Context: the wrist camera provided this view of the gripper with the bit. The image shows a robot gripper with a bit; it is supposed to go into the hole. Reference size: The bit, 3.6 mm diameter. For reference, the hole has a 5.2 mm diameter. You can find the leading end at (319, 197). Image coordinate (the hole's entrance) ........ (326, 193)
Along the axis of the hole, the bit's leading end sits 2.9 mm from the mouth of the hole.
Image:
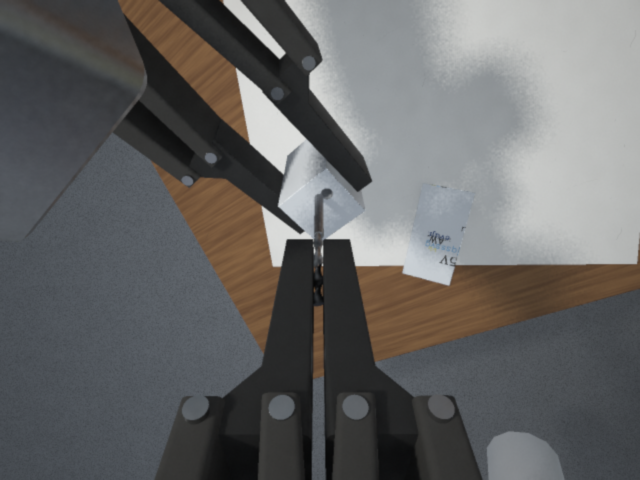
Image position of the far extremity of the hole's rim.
(326, 199)

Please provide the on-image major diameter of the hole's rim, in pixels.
12 px

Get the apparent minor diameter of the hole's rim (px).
11 px

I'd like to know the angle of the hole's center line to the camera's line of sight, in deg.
28 degrees

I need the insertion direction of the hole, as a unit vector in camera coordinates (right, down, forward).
[0.00, -0.58, 0.82]

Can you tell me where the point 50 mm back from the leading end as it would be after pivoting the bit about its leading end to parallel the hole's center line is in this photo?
(319, 278)

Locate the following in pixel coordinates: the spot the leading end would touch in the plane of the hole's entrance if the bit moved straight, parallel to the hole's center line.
(318, 193)

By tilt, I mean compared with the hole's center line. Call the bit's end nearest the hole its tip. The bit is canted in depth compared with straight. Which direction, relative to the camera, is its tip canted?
Toward the camera

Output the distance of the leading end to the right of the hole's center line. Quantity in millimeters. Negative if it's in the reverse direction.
-3
